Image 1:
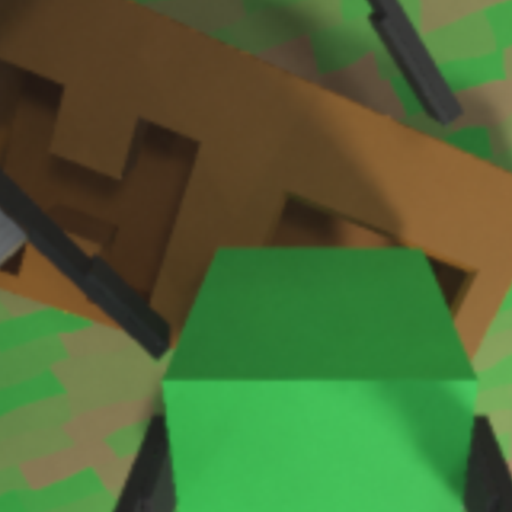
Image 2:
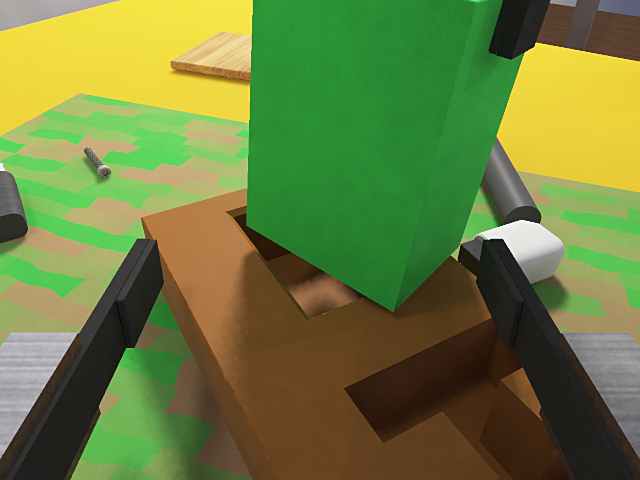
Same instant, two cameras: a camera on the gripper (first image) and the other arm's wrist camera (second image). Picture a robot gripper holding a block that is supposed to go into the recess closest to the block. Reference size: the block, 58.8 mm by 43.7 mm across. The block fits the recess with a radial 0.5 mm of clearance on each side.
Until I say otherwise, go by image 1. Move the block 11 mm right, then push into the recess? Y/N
No. Tilt the block's rear end 5 degrees right and 2 degrees towards the camera, pivoting on its leading end. Twist it 23 degrees clockwise, as seen from its rear end. Then make that move, and push it straight in.
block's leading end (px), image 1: (320, 319)
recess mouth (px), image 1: (351, 305)
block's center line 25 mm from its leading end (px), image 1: (320, 353)
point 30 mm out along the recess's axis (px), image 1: (364, 338)
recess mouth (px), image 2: (324, 238)
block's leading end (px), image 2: (353, 236)
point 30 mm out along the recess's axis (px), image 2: (326, 162)
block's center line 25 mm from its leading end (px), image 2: (365, 173)
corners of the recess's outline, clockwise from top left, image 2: (232, 212), (335, 182), (428, 266), (309, 314)
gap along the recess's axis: 4 mm
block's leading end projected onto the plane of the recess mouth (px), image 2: (353, 245)
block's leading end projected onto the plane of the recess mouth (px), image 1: (319, 315)
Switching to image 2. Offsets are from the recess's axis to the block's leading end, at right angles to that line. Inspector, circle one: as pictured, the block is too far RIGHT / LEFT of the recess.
Right
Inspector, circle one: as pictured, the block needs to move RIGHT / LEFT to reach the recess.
Left
